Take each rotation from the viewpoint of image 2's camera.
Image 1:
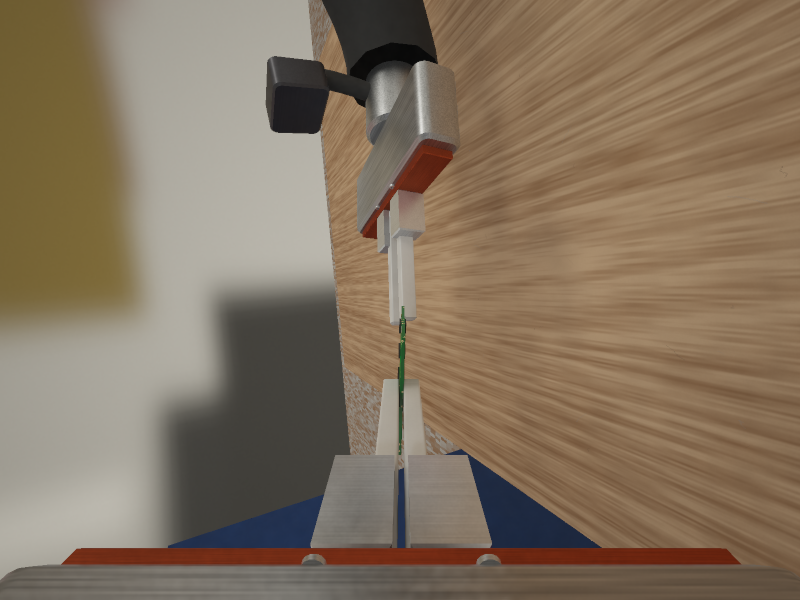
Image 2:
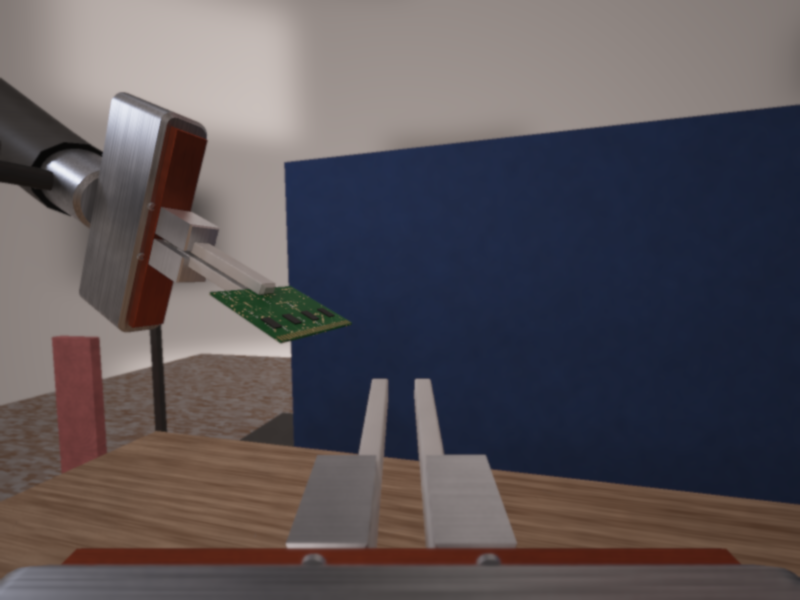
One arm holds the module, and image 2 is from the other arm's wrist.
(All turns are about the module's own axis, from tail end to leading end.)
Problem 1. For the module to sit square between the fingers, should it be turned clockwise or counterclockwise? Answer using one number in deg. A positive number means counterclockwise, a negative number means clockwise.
-1.8
